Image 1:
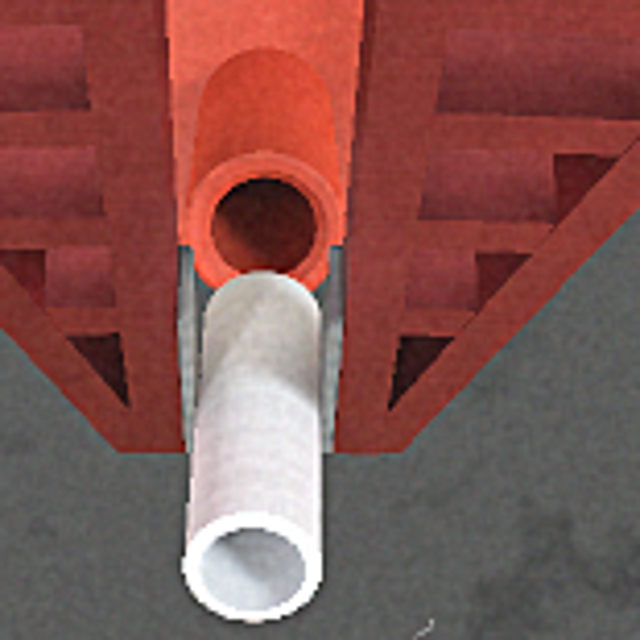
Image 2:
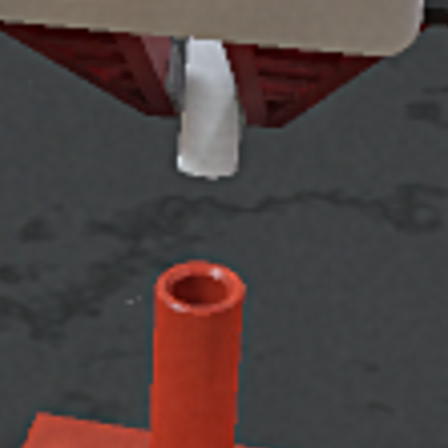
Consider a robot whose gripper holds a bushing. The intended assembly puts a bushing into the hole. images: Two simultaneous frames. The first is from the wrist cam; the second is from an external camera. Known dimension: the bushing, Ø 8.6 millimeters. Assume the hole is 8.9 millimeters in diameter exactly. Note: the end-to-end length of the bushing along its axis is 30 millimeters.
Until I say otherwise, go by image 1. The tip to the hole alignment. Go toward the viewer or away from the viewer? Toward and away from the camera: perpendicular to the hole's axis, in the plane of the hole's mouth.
toward

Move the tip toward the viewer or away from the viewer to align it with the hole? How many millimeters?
0.8 mm toward

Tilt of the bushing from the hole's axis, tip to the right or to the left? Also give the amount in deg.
1° right

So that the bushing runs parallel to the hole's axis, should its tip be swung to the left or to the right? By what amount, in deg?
1° left

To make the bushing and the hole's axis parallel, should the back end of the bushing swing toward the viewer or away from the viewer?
toward

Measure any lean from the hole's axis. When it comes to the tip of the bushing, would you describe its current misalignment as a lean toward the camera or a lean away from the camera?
Toward

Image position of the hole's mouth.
(263, 231)

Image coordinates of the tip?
(262, 322)

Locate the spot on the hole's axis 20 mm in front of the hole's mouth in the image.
(263, 310)

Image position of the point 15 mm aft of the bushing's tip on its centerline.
(257, 437)

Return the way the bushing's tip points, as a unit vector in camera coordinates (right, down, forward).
[-0.03, -0.72, 0.69]

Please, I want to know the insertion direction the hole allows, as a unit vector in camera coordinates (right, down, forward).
[-0.06, -0.56, 0.83]

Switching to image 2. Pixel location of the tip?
(207, 166)

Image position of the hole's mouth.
(200, 285)

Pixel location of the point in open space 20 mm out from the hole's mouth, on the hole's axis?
(205, 171)

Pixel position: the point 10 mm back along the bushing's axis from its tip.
(213, 100)

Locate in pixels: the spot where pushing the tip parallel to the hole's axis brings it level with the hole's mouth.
(201, 282)

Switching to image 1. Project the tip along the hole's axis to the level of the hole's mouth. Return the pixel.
(263, 240)

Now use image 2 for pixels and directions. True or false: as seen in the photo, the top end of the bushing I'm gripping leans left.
False

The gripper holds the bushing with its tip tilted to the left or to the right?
The tip is tilted to the left.
